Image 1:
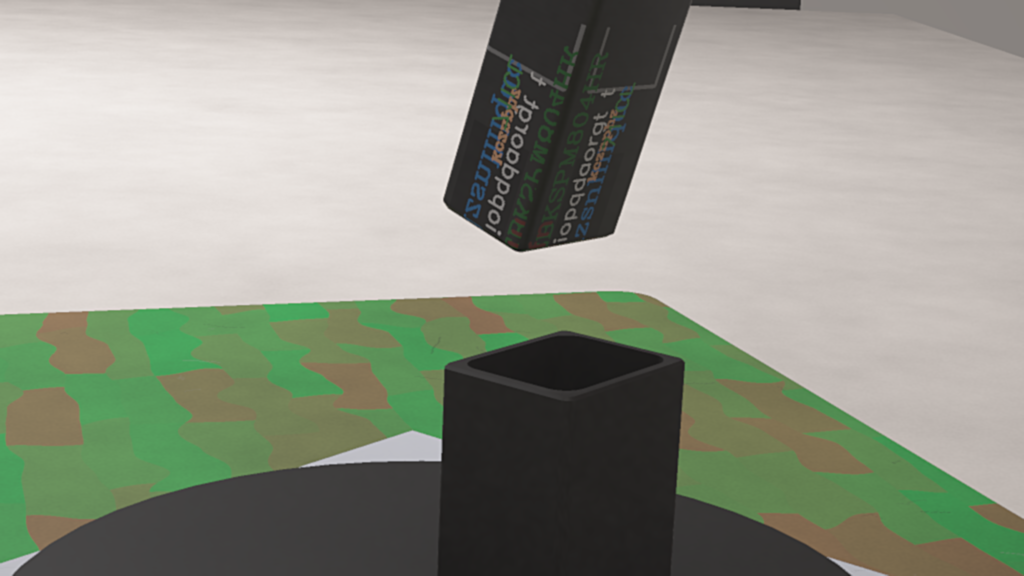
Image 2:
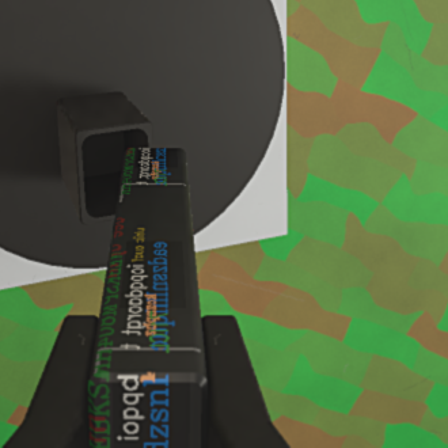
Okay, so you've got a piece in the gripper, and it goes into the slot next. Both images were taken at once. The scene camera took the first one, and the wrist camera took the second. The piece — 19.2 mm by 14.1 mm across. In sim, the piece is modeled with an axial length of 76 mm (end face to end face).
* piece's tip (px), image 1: (528, 221)
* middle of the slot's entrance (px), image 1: (566, 361)
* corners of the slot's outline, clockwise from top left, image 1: (456, 364), (565, 332), (673, 358), (567, 394)
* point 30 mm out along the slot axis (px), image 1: (579, 122)
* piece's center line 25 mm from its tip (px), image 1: (587, 32)
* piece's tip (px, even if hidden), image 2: (155, 186)
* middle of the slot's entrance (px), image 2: (117, 173)
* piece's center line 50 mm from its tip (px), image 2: (151, 316)
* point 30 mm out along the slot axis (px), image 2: (149, 224)
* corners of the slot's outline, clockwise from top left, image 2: (80, 135), (147, 127), (151, 208), (86, 219)
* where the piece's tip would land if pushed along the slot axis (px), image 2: (135, 160)
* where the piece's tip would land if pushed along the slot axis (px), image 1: (521, 357)

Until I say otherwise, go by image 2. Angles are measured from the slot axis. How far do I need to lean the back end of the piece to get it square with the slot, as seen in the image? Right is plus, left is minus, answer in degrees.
17°

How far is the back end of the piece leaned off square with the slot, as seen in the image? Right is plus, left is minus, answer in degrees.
-17°

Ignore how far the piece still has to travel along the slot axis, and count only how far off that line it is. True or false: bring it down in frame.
True

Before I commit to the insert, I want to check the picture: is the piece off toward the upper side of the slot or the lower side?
It's off toward the upper side in the picture.

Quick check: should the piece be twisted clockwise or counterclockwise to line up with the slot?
counterclockwise

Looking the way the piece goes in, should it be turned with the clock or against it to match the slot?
Against it

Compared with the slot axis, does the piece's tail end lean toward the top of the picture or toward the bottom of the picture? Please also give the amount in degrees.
down, 1°

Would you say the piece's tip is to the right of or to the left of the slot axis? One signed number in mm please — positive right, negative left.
5

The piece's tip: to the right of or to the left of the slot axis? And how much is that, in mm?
right, 5 mm
